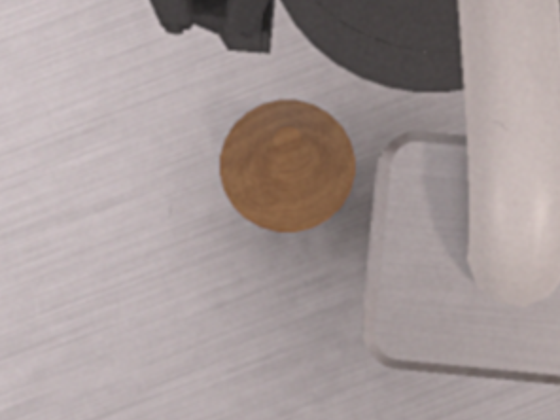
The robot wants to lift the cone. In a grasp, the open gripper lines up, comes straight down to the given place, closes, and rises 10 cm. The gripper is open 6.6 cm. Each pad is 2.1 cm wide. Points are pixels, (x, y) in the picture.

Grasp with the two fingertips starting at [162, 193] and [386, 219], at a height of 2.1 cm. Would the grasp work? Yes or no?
No
